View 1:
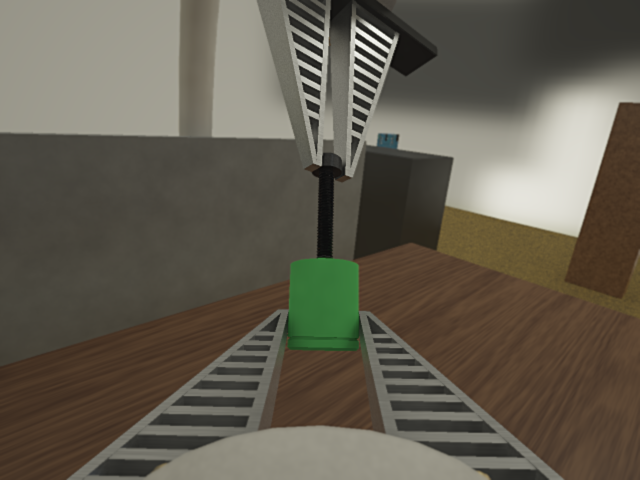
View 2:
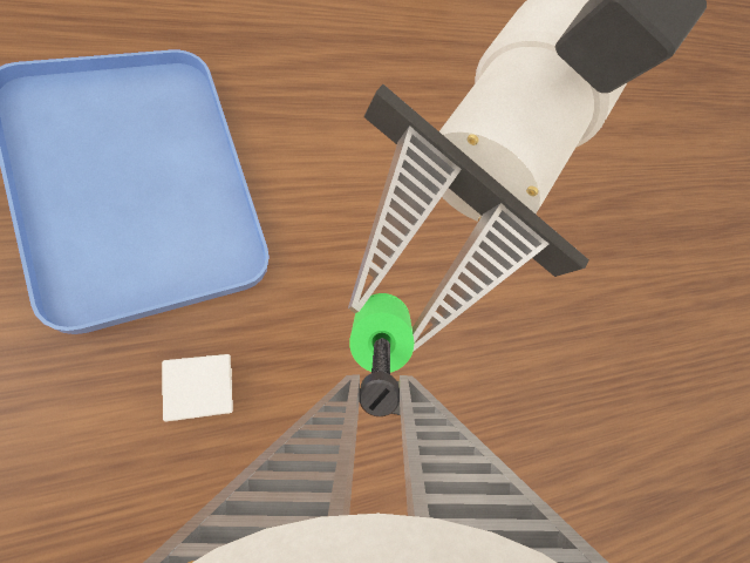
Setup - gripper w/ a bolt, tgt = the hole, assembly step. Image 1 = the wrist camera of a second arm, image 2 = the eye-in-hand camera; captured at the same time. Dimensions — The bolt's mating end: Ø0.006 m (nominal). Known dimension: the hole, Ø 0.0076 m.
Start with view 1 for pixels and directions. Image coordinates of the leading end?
(324, 258)
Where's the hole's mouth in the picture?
(324, 265)
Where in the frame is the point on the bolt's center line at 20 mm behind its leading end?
(325, 205)
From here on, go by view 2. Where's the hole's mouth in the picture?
(381, 343)
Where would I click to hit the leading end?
(382, 345)
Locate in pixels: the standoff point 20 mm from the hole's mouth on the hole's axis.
(381, 366)
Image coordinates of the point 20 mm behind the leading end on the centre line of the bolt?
(380, 369)
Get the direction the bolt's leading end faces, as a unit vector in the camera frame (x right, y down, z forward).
[0.04, -0.24, 0.97]
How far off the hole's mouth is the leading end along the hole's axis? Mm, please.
2.5 mm
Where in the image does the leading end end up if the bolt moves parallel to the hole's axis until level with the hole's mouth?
(382, 343)
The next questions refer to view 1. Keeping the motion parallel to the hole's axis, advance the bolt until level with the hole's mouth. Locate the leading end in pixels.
(324, 265)
